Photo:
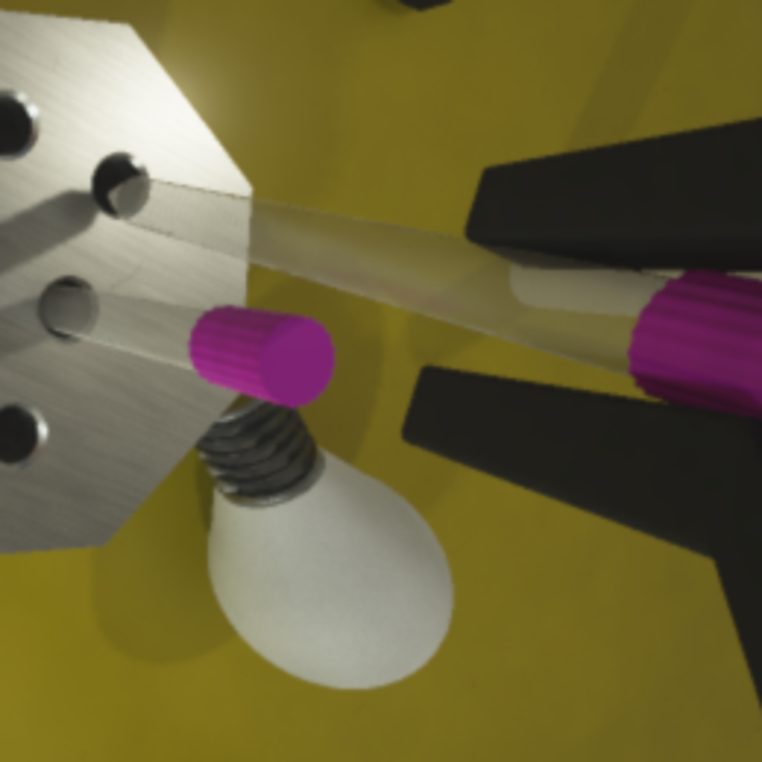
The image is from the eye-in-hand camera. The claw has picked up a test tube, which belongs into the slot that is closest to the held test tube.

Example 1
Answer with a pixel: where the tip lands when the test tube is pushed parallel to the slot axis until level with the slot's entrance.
[109, 195]

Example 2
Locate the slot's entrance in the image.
[120, 185]

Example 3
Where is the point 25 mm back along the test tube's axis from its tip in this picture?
[206, 218]

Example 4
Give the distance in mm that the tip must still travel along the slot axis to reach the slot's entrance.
1.5 mm

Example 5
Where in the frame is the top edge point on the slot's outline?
[119, 156]

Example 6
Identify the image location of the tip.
[113, 195]

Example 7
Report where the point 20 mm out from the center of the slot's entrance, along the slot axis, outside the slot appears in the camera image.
[194, 179]

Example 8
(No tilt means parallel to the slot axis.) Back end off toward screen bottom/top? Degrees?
Toward screen bottom, 9°

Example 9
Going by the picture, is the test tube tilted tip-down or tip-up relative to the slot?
tip-up

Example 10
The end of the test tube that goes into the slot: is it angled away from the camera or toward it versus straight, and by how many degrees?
Away from the camera, 2°

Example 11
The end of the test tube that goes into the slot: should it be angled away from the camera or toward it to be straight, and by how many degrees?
Toward the camera, 2°

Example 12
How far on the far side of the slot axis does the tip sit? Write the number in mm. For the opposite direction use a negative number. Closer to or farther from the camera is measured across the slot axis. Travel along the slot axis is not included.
-2.4

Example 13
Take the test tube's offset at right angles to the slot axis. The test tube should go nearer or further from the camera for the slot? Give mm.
Further, 2.4 mm.
